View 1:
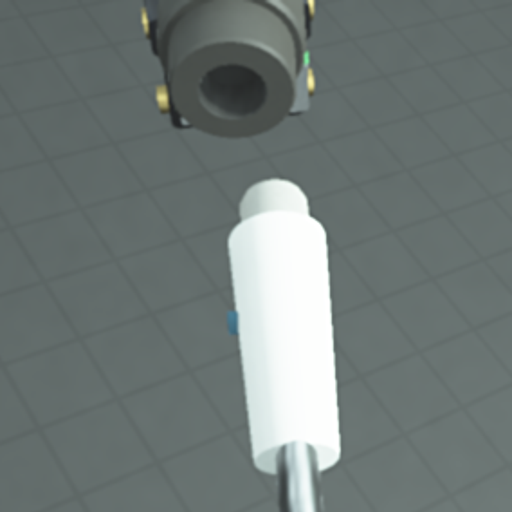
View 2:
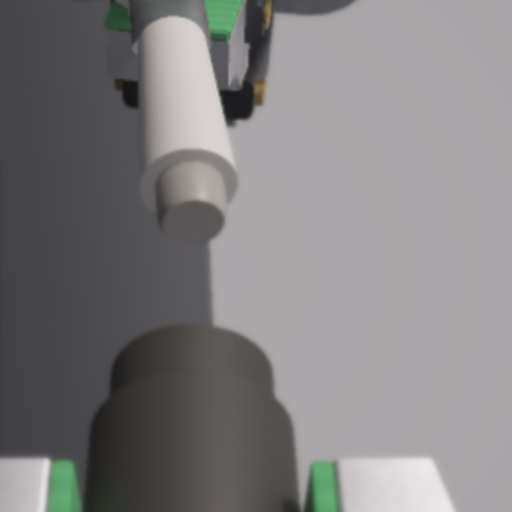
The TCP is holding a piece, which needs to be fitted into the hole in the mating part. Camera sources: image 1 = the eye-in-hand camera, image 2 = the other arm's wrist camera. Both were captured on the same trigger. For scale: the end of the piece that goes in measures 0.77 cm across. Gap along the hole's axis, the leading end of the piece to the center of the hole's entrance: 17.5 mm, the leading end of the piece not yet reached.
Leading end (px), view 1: [273, 198]
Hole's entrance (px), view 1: [232, 92]
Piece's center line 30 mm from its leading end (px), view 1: [294, 435]
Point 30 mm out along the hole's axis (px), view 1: [235, 289]
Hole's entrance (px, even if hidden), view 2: [191, 376]
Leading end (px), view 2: [193, 223]
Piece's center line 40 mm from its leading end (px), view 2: [168, 14]
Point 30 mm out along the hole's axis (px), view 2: [191, 181]
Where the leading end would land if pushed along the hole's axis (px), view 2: [193, 345]
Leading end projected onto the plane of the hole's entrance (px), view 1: [268, 90]

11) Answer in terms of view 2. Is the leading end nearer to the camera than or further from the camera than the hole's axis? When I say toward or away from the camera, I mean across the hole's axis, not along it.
Nearer

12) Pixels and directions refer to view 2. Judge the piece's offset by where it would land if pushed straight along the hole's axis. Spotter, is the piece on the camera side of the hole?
Yes

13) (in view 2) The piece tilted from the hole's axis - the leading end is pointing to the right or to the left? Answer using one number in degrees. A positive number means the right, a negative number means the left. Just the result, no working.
+5

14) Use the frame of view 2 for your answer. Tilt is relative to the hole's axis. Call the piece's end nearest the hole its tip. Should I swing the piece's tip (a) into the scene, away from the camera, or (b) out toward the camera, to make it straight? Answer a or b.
b

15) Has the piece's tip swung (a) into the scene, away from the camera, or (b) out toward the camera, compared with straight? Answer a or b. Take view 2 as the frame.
a

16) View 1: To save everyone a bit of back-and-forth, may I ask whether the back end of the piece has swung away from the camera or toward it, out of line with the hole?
Away

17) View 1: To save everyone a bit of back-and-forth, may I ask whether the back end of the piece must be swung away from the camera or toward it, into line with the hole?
Toward
